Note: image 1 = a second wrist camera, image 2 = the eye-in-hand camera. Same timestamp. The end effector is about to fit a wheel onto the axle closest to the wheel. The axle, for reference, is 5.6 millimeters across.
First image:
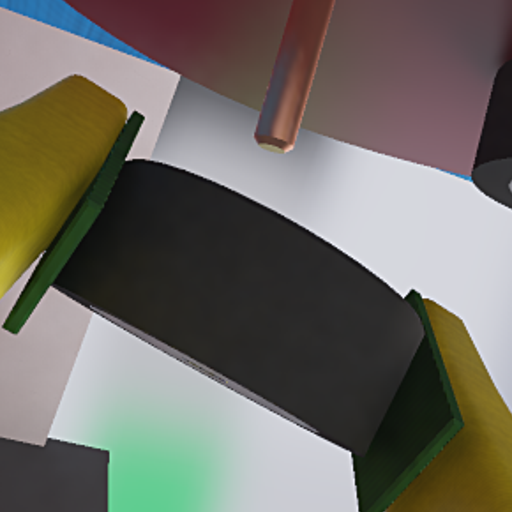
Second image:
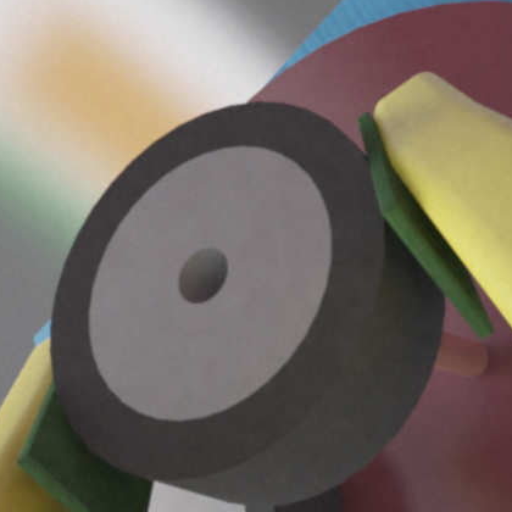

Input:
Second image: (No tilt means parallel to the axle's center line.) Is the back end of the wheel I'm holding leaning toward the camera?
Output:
Yes.
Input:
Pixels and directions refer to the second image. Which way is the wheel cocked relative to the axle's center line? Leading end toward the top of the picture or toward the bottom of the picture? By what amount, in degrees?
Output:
10° down
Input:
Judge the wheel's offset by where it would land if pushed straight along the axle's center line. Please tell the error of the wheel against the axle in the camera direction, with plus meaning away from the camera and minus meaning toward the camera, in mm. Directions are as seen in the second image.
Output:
+3 mm
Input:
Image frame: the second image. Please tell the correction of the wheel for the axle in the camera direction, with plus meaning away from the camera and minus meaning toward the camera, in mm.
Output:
-3 mm
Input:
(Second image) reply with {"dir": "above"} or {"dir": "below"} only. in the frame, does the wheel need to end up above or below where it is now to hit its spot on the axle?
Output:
{"dir": "above"}
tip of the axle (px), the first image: [271, 148]
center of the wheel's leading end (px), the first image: [271, 251]
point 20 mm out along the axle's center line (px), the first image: [230, 292]
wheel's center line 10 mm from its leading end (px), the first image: [234, 317]
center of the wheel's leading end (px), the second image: [282, 324]
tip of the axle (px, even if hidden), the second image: [368, 328]
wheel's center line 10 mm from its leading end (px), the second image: [240, 298]
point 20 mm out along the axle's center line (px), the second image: [266, 299]
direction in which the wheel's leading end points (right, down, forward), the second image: [0.47, 0.41, 0.78]
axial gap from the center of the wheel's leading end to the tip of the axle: 13 mm
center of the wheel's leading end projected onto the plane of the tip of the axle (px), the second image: [347, 342]
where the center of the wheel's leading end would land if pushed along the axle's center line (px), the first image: [297, 158]
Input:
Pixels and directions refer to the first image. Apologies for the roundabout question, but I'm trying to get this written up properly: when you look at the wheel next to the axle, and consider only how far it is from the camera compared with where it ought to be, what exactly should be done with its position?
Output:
Move it closer to the camera
